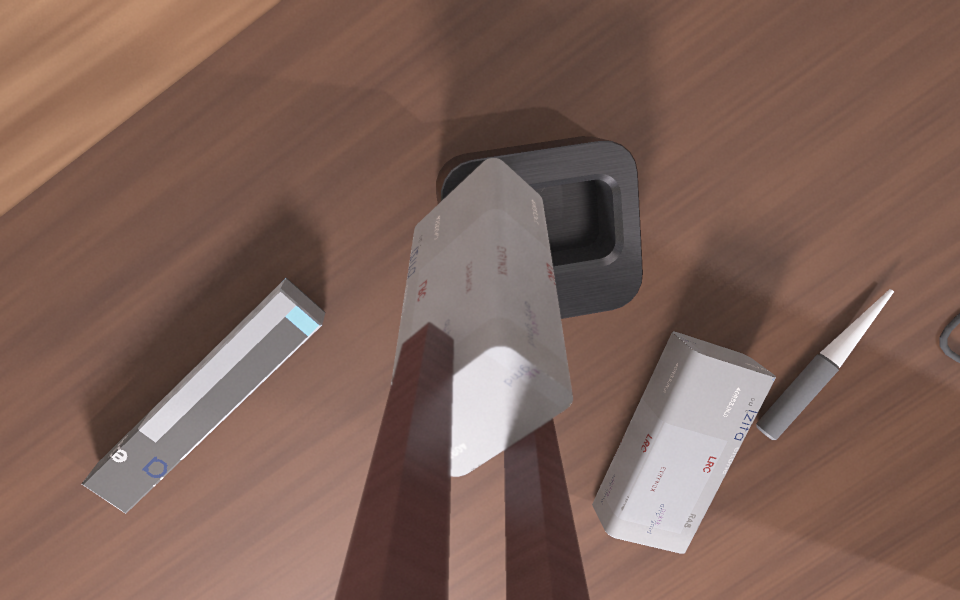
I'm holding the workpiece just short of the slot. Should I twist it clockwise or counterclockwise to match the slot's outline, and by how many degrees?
Clockwise, 40 degrees.
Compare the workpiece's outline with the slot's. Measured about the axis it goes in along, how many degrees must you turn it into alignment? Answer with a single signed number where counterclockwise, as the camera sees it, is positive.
-40 degrees
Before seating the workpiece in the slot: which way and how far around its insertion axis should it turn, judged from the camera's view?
clockwise 40°
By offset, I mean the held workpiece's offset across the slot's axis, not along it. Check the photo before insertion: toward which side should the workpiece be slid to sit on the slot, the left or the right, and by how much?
The right, 25.5 mm
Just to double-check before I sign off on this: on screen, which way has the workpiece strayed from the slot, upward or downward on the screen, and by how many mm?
Upward, 5.8 mm
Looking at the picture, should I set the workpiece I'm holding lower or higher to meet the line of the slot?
lower
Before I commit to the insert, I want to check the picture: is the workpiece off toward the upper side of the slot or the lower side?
It's off toward the upper side in the picture.
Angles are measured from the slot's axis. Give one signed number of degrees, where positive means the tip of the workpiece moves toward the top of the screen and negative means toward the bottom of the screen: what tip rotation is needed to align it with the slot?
-20
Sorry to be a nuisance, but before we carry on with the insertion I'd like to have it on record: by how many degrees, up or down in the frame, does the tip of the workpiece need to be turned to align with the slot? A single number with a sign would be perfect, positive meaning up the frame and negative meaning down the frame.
-20°
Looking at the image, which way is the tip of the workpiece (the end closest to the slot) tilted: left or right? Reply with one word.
right
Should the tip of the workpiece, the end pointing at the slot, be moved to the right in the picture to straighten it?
No
